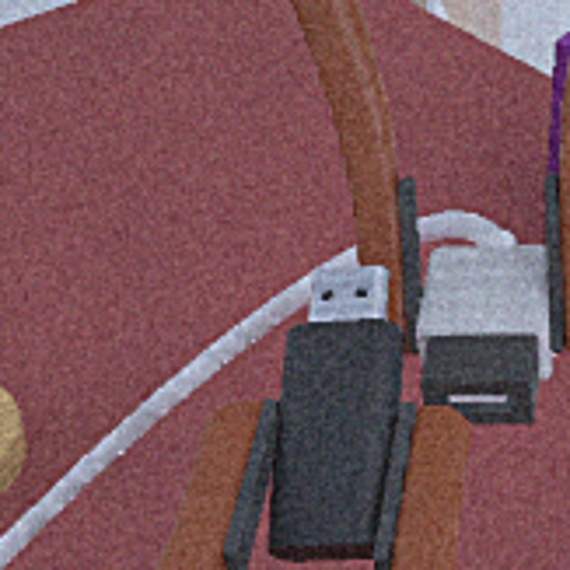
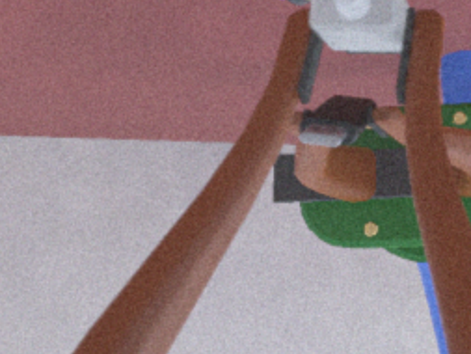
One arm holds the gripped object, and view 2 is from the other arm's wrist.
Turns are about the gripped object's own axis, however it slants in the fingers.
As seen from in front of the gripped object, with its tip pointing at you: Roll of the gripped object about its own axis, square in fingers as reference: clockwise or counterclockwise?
clockwise

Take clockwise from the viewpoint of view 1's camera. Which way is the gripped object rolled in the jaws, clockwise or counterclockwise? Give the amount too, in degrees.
counterclockwise, 9°
